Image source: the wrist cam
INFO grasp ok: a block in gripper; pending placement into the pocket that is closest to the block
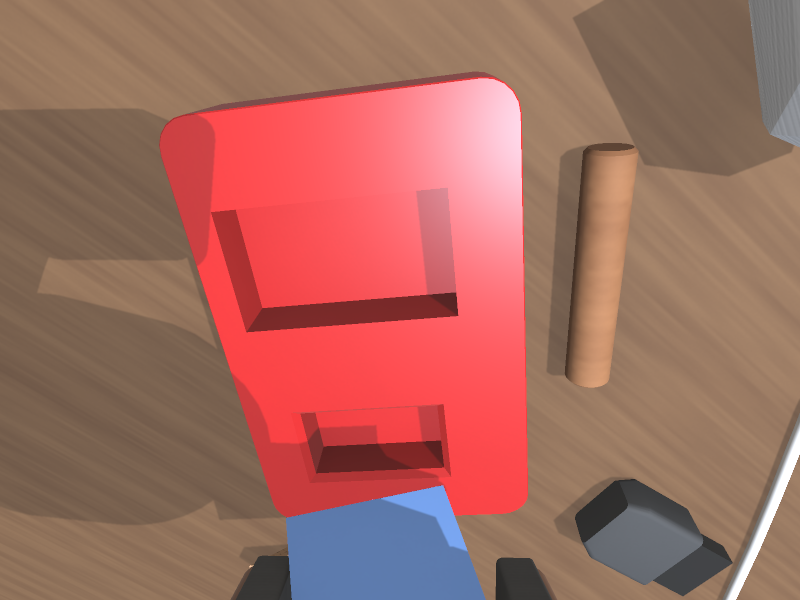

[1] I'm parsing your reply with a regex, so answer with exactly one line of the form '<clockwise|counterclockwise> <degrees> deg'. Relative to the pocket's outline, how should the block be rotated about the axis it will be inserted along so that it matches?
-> counterclockwise 8 deg
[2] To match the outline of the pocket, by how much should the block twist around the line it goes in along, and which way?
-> Anticlockwise, 8°.
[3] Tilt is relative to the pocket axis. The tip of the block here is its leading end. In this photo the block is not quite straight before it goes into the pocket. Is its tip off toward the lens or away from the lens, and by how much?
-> Toward the lens, 5°
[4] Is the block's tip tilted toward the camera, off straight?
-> Yes.
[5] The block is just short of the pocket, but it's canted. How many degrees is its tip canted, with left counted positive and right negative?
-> +19°
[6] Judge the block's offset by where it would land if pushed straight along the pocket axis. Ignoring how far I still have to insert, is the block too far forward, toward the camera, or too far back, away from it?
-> It's too far back.
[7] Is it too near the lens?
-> No
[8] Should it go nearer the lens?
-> Yes
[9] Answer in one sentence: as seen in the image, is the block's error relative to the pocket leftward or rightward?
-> Its error is rightward.
